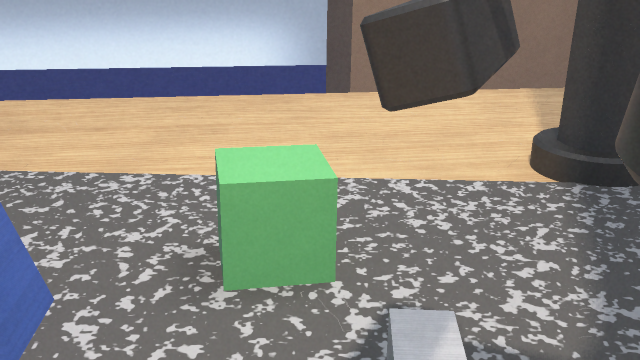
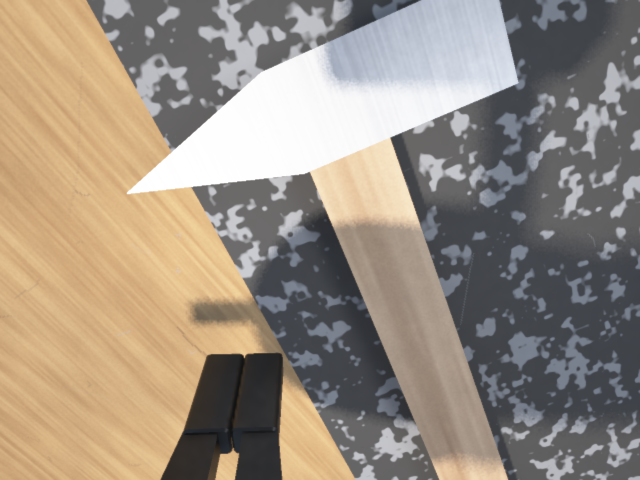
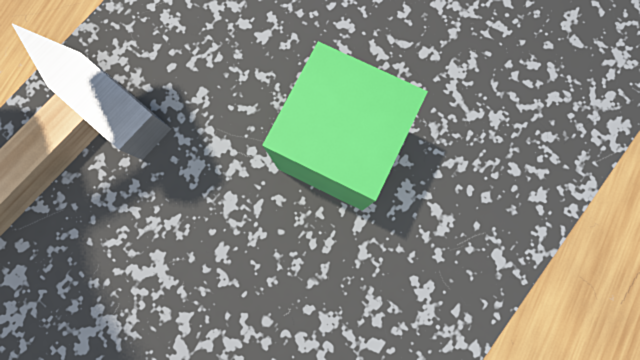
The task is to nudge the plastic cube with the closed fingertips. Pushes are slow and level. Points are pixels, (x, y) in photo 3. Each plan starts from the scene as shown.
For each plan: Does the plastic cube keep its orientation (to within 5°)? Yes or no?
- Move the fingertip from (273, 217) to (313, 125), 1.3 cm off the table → No
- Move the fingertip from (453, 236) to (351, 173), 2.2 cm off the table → No
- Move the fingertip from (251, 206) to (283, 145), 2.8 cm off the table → No
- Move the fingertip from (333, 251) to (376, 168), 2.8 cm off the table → No
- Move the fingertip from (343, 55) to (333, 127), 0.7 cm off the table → No
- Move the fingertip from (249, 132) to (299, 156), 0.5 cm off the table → No
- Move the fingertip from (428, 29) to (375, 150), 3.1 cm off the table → No
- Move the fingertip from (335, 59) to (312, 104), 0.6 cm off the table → No
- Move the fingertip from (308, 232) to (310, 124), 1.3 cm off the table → No
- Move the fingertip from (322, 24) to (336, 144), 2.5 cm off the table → No
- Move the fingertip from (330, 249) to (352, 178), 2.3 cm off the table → No
